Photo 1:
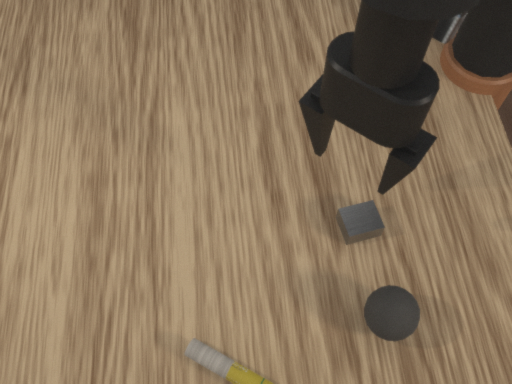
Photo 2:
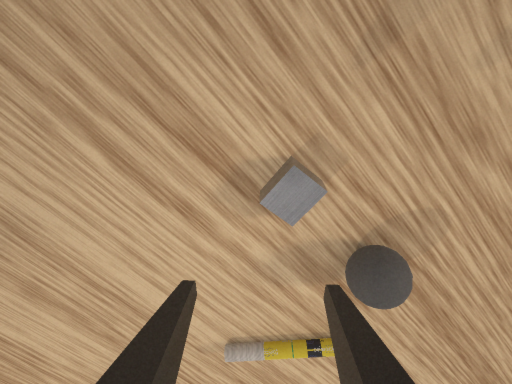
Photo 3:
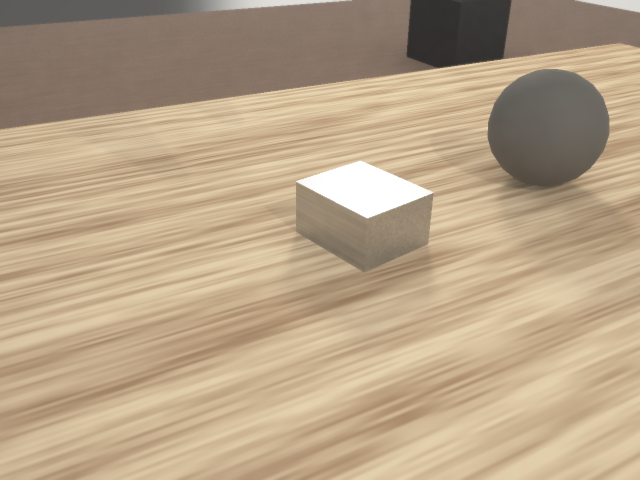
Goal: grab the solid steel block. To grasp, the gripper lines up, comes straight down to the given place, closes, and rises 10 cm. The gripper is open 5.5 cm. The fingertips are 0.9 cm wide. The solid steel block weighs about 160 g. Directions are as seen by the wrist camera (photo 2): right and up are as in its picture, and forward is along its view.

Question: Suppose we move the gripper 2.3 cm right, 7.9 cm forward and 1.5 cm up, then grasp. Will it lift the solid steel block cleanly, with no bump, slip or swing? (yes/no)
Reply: no
